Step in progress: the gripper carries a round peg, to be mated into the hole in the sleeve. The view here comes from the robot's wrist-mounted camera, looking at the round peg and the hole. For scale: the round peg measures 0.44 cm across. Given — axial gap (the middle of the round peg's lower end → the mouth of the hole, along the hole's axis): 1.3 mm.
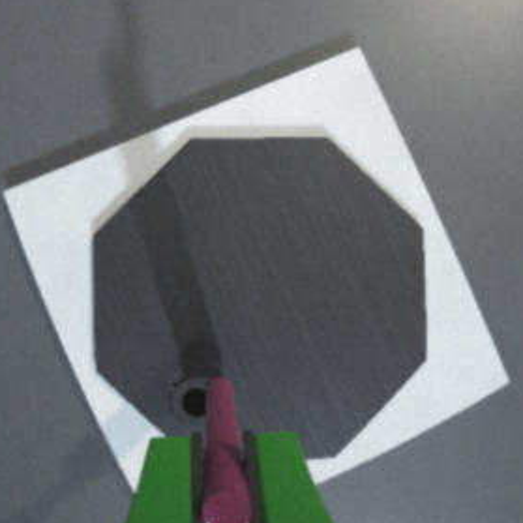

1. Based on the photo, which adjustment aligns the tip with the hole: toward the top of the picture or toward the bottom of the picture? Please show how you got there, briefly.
Tip at (220, 390), hole at (196, 402)
Gap along the axis ≈ 1.3 mm
Pushed straight in, it lands at (220, 388)
Its miss has a component of 14.0 px toward the top of the picture
Scale that way ≈ 5.47 px/mm
Offset = 14.0 / 5.47 = 2.6 mm
So: down
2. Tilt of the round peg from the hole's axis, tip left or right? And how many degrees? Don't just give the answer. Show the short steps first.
Tip at (220, 390)
30 mm back along its center line: (223, 446)
If it were straight, that would be at (223, 446)
The difference has a component of 0.0 px right
At about 8.28 px/mm, that's 0.0 / 8.28 = 0.0 mm
Its back end leans asin(0.0 / 30) = 0° that way
So: 0 degrees
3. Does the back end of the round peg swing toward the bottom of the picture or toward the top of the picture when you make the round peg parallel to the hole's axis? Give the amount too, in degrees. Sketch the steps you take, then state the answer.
Tip at (220, 390)
30 mm back along its center line: (223, 446)
If it were straight, that would be at (223, 446)
The difference has a component of 0.0 px toward the bottom of the picture
At about 7.38 px/mm, that's 0.0 / 7.38 = 0.0 mm
Its back end leans asin(0.0 / 30) = 0° that way
So: 0 degrees
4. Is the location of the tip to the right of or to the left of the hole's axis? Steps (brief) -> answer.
Tip at (220, 390), hole at (196, 402)
Gap along the axis ≈ 1.3 mm
Pushed straight in, it lands at (220, 388)
Its miss has a component of 23.3 px right
Scale that way ≈ 5.89 px/mm
Offset = 23.3 / 5.89 = 4.0 mm
So: right
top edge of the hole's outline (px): (196, 387)
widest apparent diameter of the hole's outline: 32 px
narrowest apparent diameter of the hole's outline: 29 px
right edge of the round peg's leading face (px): (233, 390)
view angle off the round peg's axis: 14 degrees
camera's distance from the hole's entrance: 11.0 cm
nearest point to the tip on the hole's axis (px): (196, 404)
